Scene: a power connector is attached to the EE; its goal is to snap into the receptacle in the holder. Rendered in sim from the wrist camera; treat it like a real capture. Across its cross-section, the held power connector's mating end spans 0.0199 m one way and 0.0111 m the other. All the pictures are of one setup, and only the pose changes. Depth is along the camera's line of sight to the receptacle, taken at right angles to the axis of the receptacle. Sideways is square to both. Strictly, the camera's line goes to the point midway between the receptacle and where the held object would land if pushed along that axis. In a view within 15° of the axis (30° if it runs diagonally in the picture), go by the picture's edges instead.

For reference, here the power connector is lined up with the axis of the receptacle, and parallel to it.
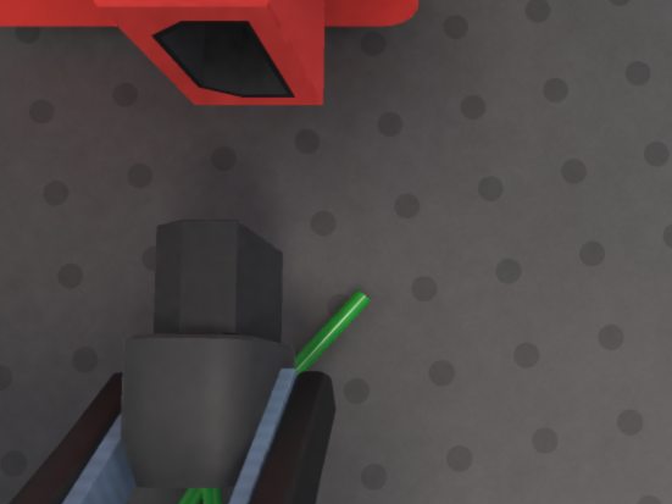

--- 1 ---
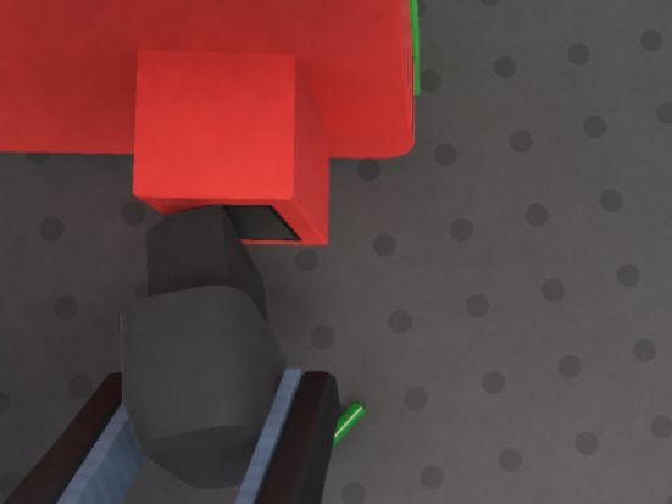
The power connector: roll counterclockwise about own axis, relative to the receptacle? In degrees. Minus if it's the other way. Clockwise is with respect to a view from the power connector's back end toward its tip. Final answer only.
1
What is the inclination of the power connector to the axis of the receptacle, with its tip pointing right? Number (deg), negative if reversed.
-5
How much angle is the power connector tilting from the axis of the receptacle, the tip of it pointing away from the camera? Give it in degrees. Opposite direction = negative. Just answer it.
24
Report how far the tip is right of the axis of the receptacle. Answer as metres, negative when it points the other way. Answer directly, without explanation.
-0.0052
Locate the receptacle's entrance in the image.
[244, 224]
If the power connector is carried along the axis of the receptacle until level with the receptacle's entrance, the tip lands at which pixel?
[206, 218]
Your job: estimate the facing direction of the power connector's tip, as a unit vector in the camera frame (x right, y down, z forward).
[-0.22, -0.88, 0.42]

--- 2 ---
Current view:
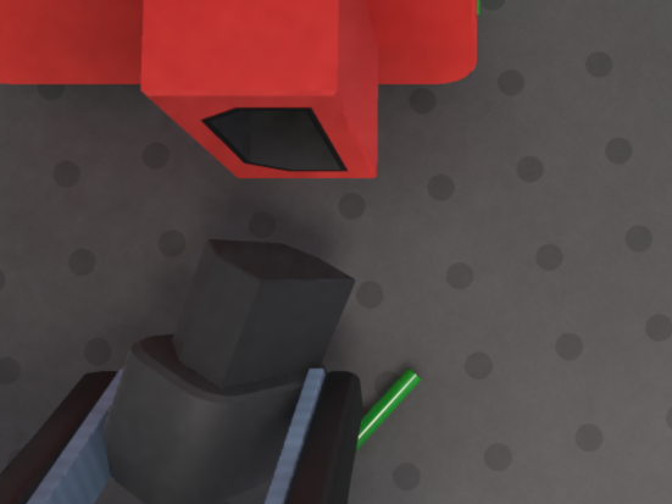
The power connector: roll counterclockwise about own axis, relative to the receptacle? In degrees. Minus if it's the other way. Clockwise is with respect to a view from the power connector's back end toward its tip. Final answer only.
20
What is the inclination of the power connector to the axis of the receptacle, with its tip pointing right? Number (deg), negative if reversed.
18
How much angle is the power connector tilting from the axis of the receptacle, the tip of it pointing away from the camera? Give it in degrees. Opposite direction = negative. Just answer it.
-26
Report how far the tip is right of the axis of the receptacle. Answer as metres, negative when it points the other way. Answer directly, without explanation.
0.0004
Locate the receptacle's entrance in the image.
[278, 143]
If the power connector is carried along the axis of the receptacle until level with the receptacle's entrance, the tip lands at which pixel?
[281, 148]
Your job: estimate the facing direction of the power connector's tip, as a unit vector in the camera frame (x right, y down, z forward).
[0.42, -0.87, -0.26]

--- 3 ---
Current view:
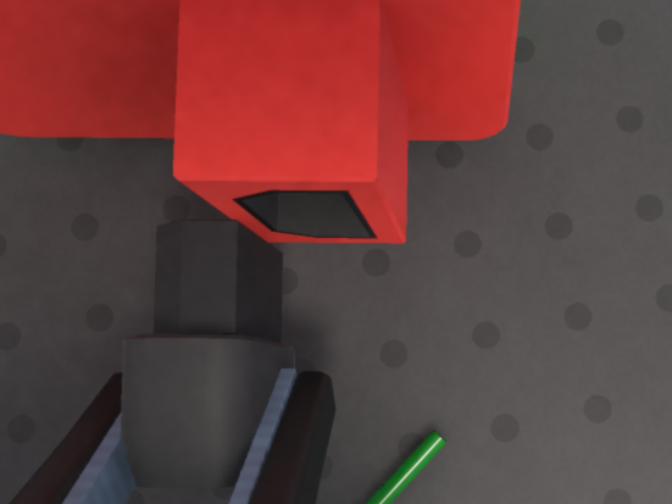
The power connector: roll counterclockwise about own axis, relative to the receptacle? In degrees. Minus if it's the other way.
0
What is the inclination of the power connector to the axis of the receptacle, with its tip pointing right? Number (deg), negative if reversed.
-1
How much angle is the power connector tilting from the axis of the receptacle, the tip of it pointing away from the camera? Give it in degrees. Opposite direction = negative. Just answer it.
0
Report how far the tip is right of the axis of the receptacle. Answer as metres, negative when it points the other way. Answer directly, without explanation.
-0.0105
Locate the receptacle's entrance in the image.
[309, 217]
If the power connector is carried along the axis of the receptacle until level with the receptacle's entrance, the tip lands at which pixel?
[221, 235]
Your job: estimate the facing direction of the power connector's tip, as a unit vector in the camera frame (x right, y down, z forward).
[0.00, -1.00, 0.07]

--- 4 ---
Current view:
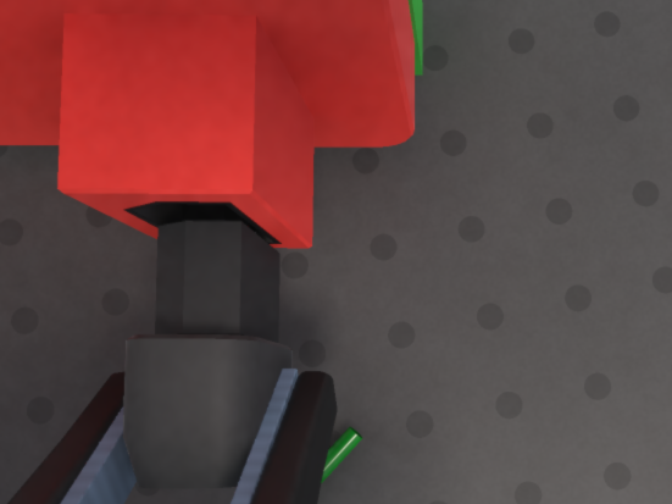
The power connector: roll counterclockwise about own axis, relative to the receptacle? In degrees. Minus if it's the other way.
-2
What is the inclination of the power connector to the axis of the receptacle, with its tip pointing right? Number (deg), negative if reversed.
0
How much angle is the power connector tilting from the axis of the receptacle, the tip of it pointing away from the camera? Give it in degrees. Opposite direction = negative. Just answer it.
0
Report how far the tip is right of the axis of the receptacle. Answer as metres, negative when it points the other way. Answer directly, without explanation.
0.0019
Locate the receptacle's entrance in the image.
[205, 225]
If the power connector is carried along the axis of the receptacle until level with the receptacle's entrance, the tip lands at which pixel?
[221, 235]
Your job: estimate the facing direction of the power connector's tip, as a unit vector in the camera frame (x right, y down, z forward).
[0.00, -1.00, 0.06]

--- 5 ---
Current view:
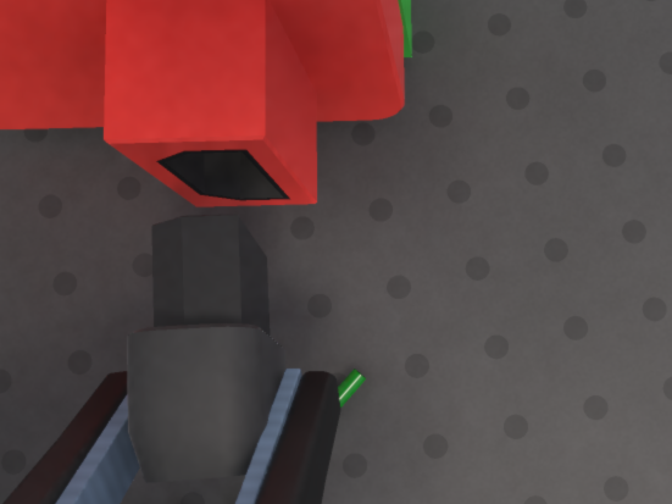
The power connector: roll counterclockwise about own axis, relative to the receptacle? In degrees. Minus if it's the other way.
-7
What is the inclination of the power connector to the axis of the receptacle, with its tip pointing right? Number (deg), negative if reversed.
-2
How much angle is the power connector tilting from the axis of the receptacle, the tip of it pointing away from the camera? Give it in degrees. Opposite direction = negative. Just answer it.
3
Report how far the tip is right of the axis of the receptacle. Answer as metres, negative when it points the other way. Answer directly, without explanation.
-0.0017
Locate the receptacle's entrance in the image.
[225, 177]
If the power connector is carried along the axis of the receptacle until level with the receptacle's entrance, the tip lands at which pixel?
[212, 162]
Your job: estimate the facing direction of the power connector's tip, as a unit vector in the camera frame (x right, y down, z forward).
[-0.08, -0.99, 0.13]

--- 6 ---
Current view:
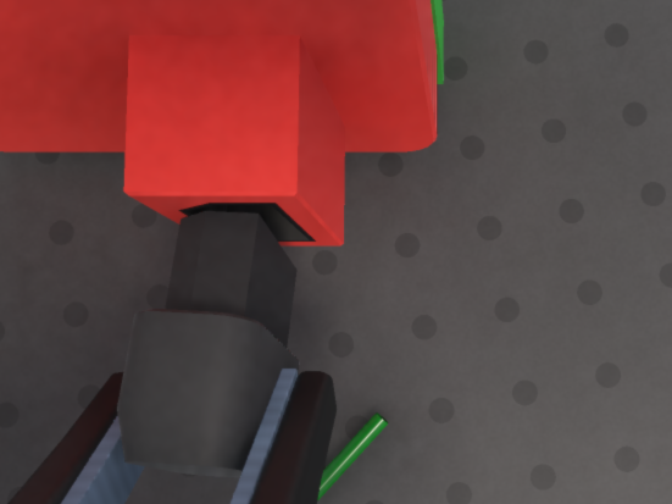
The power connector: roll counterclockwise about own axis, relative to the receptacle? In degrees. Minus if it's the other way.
0
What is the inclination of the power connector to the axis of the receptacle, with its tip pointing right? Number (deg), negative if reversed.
6
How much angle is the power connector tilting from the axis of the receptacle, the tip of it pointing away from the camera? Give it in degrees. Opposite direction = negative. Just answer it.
9
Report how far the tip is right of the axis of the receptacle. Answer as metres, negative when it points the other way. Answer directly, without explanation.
-0.0012
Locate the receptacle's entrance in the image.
[250, 224]
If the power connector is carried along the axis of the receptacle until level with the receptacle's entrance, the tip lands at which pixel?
[240, 226]
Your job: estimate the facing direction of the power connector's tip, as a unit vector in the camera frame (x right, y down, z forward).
[0.06, -0.97, 0.25]

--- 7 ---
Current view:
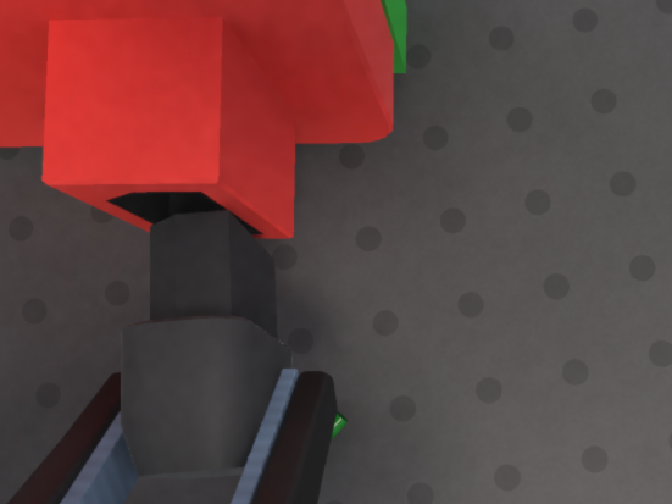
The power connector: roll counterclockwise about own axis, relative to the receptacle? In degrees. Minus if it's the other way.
-2
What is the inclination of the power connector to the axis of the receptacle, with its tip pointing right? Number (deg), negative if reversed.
-2
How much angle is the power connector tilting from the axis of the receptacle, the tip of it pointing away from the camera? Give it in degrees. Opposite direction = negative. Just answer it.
8
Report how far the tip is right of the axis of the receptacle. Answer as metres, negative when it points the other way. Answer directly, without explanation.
0.0035
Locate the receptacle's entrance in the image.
[186, 215]
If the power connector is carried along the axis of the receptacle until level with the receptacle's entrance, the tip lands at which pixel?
[213, 221]
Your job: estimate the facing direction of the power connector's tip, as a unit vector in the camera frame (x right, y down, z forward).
[-0.09, -0.98, 0.19]
